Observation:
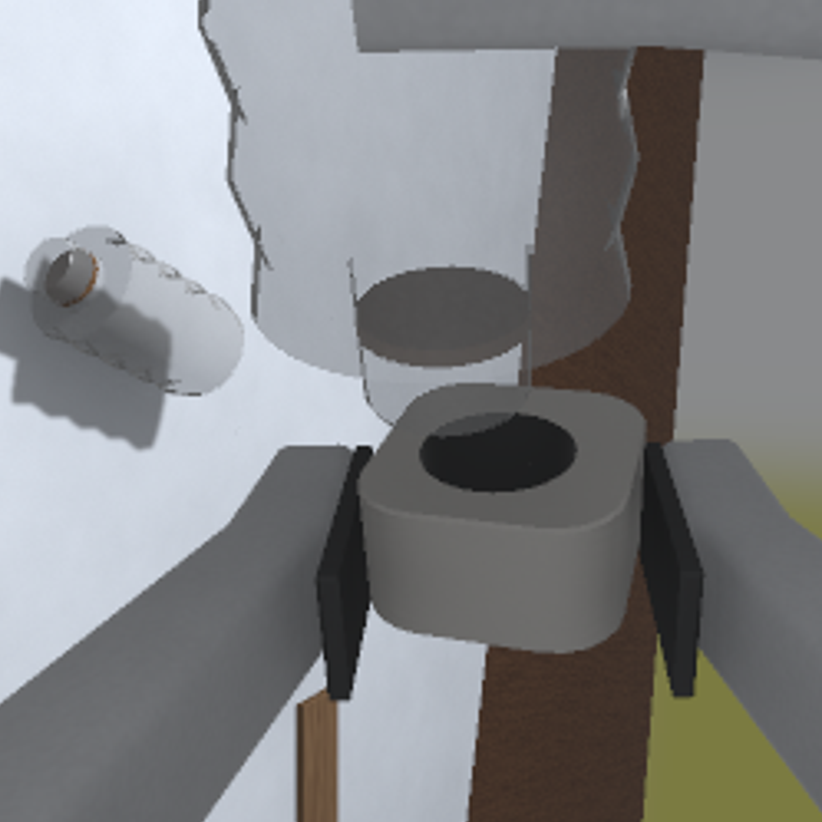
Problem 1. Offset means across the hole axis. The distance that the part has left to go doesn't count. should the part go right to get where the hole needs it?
yes
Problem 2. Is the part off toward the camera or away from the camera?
toward the camera
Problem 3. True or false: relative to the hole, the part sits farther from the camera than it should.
False
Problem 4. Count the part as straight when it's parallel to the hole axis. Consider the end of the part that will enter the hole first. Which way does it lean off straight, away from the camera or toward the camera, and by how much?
Away from the camera, 6°
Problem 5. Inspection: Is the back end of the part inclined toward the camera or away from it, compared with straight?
The back end is inclined 6° toward the camera.
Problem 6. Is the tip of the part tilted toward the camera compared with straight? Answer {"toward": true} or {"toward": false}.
{"toward": false}
